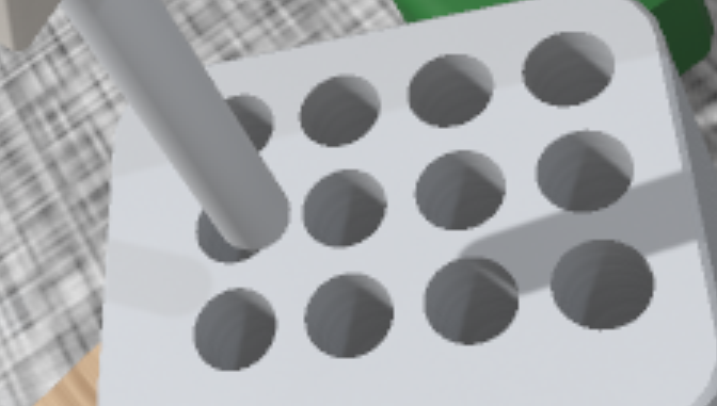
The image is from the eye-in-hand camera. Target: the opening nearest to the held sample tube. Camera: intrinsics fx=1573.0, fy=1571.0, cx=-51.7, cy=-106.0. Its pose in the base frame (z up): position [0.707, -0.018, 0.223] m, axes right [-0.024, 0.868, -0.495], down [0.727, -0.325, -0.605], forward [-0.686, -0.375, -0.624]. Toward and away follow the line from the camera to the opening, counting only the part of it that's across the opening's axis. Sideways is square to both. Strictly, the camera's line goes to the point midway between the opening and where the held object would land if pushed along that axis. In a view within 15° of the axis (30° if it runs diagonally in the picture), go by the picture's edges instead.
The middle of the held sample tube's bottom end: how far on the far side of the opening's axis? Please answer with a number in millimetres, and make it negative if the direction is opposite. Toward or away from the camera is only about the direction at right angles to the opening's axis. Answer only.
1
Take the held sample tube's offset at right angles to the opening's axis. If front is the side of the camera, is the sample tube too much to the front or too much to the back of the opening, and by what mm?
Too much to the back, 1 mm.
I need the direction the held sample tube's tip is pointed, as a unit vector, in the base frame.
[0.04, -0.03, -1.00]
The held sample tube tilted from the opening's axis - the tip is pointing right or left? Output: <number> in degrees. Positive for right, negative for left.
-3
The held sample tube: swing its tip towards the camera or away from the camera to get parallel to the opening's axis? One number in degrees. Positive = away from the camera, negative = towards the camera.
1
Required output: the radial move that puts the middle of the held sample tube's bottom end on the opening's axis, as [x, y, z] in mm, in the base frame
[0.6, 2.0, 0.0]
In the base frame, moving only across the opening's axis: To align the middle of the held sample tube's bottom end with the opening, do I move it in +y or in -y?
+y
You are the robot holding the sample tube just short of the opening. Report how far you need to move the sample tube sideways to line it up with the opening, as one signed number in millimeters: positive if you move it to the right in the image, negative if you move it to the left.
+2 mm
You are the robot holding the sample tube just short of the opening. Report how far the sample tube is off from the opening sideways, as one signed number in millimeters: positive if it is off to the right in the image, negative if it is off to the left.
-2 mm
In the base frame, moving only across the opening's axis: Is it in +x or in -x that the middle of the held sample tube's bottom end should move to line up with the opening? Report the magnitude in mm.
+x, 1 mm
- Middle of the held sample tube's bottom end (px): (257, 220)
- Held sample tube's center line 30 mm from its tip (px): (150, 61)
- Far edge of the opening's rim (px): (323, 283)
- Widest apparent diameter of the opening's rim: 91 px
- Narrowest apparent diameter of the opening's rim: 82 px
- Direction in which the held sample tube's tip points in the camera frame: [0.47, 0.64, 0.61]
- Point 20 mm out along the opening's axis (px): (286, 235)
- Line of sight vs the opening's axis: 31 degrees
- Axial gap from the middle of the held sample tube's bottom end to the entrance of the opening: 23 mm
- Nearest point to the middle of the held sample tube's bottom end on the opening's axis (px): (275, 220)
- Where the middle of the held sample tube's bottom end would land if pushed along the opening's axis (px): (331, 314)
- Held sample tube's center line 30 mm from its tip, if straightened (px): (141, 73)
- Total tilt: 3 degrees
